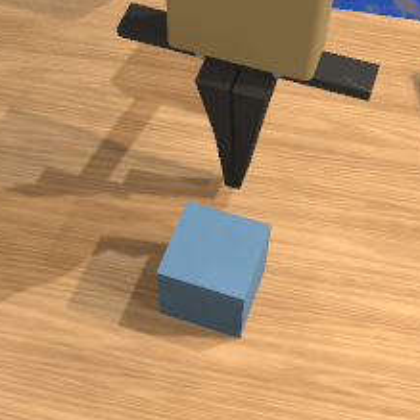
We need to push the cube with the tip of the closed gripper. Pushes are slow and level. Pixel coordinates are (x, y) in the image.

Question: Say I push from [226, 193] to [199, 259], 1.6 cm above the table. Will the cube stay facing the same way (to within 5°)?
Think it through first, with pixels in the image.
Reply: In the image, it goes mostly down.
The center of mass is at [214, 270]. Projected to the push's height, it's at [214, 275].
The push's line passes left of the center of mass.
Pushing down, left of the center of mass, turns it counterclockwise.
Answer: No.
